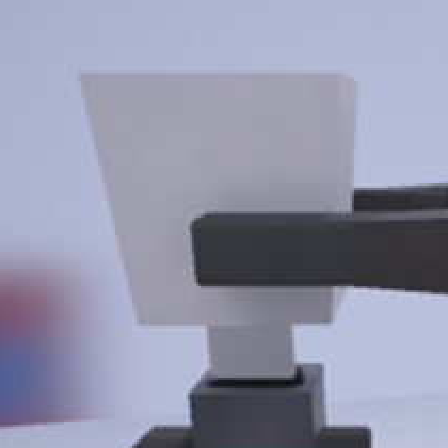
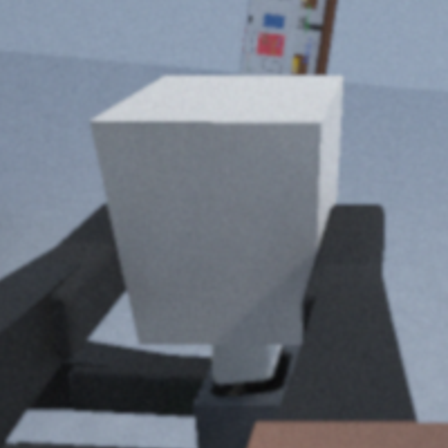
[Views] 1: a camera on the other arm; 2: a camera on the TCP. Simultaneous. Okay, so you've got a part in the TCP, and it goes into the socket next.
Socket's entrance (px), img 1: [259, 376]
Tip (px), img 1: [257, 369]
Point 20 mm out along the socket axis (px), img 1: [251, 268]
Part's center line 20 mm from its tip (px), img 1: [249, 260]
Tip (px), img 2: [249, 362]
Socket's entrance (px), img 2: [253, 370]
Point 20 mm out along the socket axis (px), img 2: [248, 270]
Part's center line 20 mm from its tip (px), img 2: [243, 261]
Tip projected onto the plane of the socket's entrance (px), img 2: [249, 370]
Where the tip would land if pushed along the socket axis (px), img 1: [258, 377]
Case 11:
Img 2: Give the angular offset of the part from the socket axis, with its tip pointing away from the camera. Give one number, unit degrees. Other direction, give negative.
0
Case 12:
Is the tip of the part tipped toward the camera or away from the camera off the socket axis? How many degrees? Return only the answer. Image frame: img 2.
0°
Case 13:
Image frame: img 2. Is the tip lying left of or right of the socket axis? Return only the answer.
Left
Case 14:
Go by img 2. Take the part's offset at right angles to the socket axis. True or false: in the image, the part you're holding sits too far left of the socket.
True
